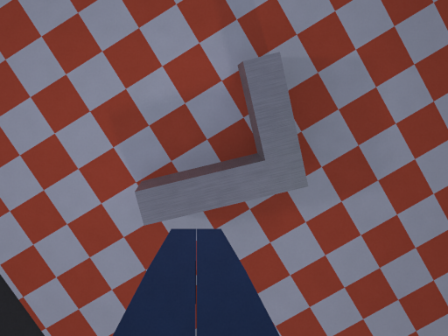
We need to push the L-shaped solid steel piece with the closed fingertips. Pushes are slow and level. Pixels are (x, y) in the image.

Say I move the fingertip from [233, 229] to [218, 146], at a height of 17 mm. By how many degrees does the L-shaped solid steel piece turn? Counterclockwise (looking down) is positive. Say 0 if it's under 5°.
-24
